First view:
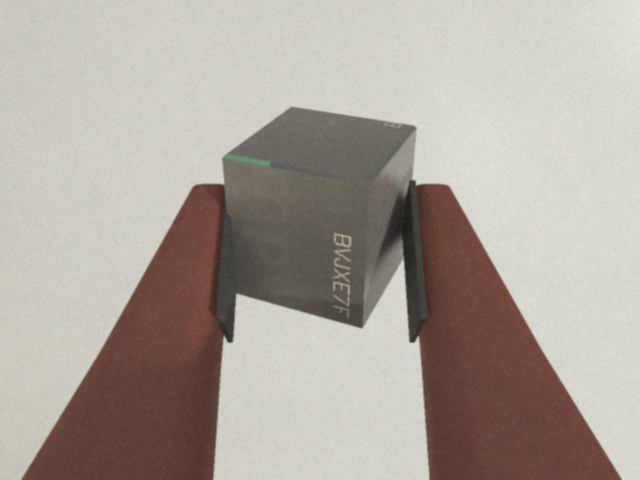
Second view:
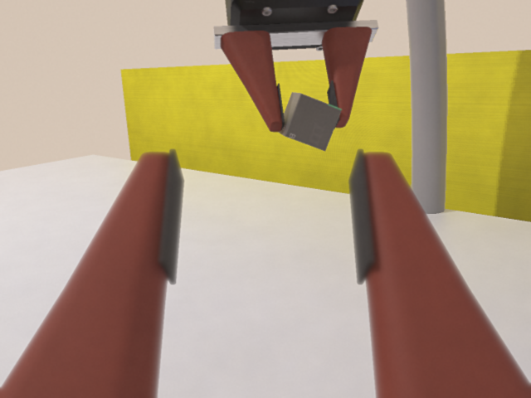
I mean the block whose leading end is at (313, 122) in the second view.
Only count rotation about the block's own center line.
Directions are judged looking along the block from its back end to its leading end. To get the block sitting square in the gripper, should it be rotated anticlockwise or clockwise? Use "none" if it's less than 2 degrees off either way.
Clockwise
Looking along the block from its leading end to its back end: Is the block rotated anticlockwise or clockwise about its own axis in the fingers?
Clockwise
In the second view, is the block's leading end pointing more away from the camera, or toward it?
Toward
